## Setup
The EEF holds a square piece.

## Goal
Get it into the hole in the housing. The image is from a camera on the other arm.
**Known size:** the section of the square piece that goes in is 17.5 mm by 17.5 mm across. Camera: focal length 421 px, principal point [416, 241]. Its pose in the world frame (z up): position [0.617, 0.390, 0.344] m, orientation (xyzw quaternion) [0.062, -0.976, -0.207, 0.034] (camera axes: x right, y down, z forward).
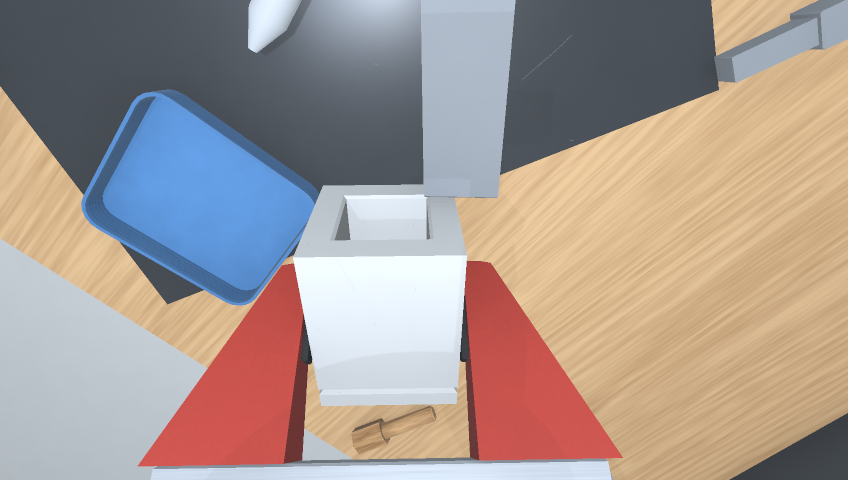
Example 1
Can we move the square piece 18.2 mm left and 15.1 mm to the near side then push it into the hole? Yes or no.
No. Roll the square piece 6.0 degrees counterclockwise, as seen from its tail end. Then make that move, and push it straight in.
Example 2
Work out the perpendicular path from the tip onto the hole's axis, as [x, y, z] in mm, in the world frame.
[18.6, 4.6, 13.8]
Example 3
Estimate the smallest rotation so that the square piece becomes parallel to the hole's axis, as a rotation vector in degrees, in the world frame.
[1, 0, -1]
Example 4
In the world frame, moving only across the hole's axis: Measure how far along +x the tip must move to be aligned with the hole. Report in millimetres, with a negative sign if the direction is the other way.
+18.6
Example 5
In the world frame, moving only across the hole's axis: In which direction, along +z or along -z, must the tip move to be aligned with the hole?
+z
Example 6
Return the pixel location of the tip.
[460, 182]
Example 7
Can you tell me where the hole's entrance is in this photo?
[384, 215]
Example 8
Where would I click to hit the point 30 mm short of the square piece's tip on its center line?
[465, 55]
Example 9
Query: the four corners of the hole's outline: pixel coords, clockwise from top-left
[346, 196], [426, 195], [430, 237], [333, 238]
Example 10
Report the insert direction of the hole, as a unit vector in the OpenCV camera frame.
[0.01, 0.85, 0.53]
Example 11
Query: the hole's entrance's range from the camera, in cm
9.6 cm
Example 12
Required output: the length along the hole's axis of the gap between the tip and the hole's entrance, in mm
1.5 mm
